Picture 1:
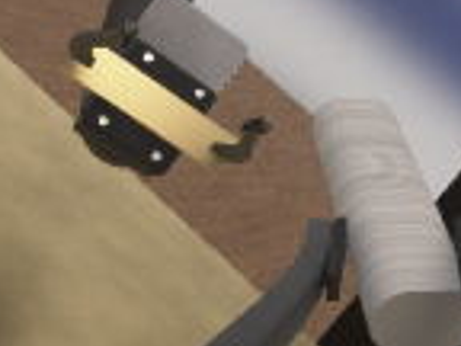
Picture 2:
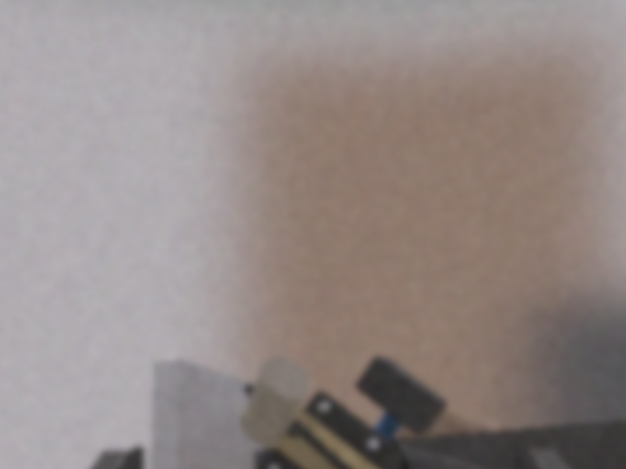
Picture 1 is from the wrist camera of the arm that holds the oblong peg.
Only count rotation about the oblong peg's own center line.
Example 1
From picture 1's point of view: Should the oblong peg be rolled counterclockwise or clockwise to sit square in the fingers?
Counterclockwise
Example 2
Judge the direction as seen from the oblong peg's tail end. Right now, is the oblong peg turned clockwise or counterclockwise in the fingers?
Clockwise
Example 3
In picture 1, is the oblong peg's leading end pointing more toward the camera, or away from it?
Away
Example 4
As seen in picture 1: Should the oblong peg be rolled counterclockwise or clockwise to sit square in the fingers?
Counterclockwise
